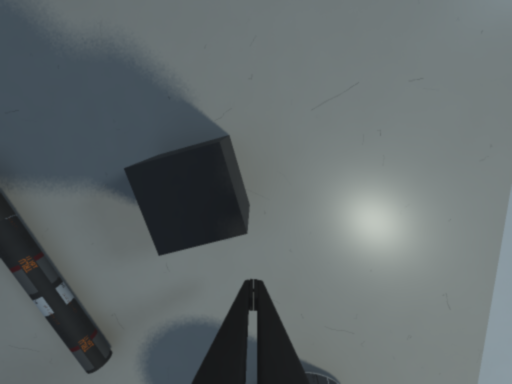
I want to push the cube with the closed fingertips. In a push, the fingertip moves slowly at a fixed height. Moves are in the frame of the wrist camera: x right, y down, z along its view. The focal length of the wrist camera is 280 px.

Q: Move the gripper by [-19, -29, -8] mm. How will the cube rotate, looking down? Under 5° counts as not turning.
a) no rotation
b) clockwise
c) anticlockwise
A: a

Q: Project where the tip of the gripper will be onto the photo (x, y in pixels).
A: [210, 223]

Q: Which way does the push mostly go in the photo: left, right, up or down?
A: up
